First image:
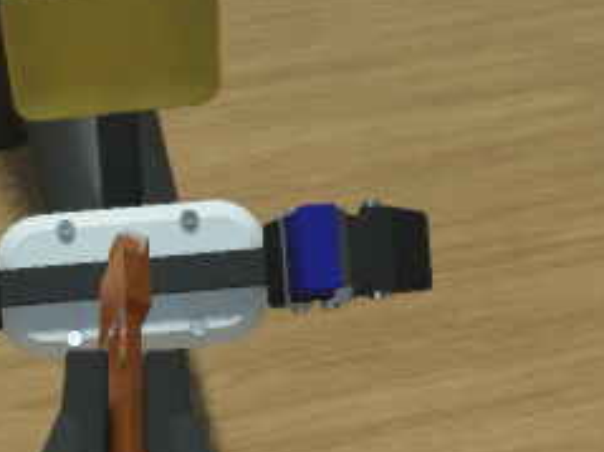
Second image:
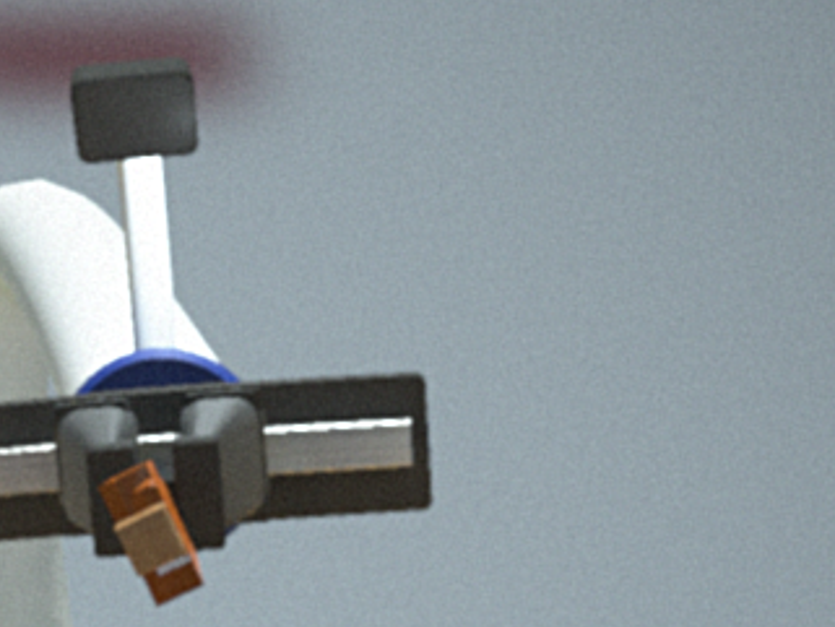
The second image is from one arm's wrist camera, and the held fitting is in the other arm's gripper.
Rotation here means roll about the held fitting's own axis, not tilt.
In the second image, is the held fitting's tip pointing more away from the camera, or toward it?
Toward
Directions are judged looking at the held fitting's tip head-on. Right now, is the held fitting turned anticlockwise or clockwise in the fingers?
Anticlockwise
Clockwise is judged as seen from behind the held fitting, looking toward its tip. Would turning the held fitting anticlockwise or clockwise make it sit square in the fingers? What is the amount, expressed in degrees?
Anticlockwise, 21°
